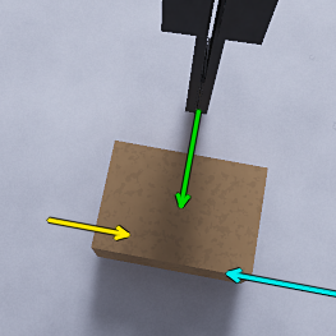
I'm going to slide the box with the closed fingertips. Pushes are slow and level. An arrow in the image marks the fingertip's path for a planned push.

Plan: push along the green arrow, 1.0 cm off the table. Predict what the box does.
It slides along with almost no turn.
